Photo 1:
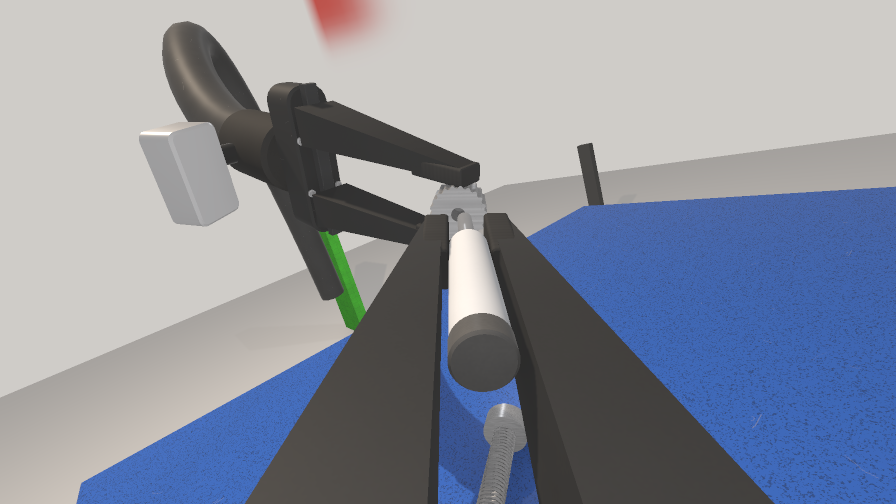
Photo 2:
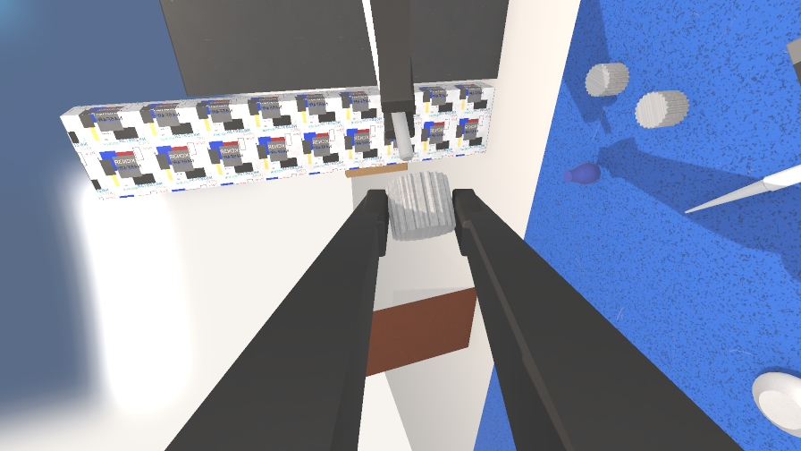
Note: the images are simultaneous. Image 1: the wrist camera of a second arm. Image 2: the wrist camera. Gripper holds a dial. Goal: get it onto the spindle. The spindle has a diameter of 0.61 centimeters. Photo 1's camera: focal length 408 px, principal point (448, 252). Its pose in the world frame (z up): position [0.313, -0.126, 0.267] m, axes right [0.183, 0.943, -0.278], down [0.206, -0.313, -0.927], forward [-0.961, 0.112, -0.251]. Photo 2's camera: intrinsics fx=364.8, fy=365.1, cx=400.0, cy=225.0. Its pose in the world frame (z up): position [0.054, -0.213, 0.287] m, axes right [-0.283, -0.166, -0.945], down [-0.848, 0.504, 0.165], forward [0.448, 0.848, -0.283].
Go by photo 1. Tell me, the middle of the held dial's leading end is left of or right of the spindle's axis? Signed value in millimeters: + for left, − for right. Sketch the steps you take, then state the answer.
Leading end at (458, 214), spindle at (464, 218)
Gap along the axis ≈ 12.7 mm
Pushed straight on, it lands at (458, 222)
Its miss has a component of 6.0 px left
Scale that way ≈ 2.38 px/mm
Offset = 6.0 / 2.38 = 2.5 mm
Final answer: 2.5
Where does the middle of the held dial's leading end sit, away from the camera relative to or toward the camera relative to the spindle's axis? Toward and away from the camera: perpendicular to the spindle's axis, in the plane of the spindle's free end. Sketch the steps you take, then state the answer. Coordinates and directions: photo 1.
Photo 1: leading end at (458, 214), spindle at (464, 218)
Photo 2: leading end at (416, 183), spindle at (407, 158)
Let g be the gap along the axis, d the offset away from photo 1's camera, and s the offset to the right in photo 1
s ≈ -2.5 mm
In photo 1 it looks 2.2 mm out along the axis: 0.26 g - 0.97 d - 0.03 s = 2.2
In photo 2 it looks 10.4 mm out along the axis: 0.9 g + 0.07 d + 0.43 s = 10.4
Solving: g = 12.7 mm, d = 1.2 mm
Final answer: Away
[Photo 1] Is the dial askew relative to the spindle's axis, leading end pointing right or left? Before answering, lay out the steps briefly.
Leading end at (458, 214)
20 mm back along its center line: (459, 204)
If it were straight, that would be at (457, 204)
The difference has a component of 2.6 px right
At about 2.02 px/mm, that's 2.6 / 2.02 = 1.3 mm
Its tail end leans asin(1.3 / 20) = 4° that way, so its leading end points left
Final answer: Left
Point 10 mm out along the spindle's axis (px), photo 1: (463, 213)
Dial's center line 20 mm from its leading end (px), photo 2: (424, 230)
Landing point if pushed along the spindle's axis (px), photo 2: (410, 155)
